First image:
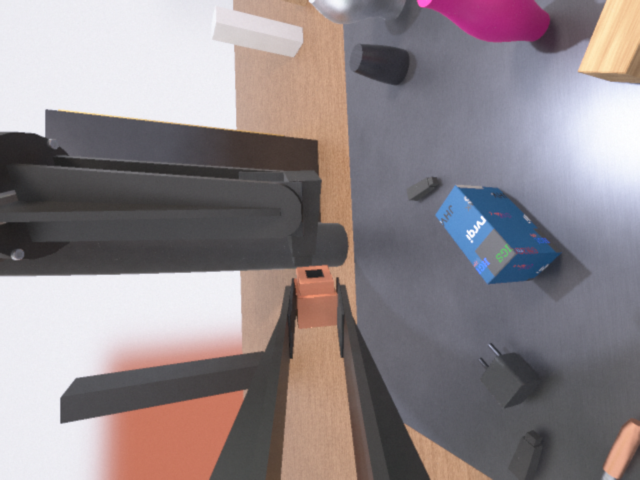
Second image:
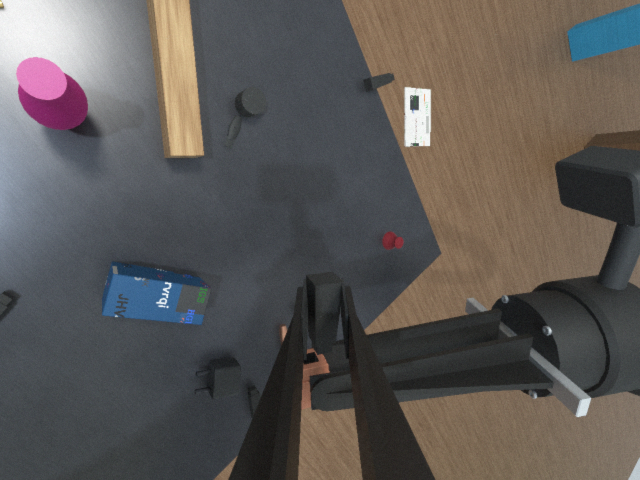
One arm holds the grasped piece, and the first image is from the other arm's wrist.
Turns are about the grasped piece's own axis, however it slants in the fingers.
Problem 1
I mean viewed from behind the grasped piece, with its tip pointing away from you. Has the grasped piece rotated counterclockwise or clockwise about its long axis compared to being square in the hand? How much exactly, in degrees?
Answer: 22° counterclockwise

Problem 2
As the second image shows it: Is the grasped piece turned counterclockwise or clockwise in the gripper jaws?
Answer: Counterclockwise

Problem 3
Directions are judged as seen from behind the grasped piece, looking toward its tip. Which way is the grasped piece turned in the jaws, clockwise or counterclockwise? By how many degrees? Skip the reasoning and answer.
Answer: 22° counterclockwise

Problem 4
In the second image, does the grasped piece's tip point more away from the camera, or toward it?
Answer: Away
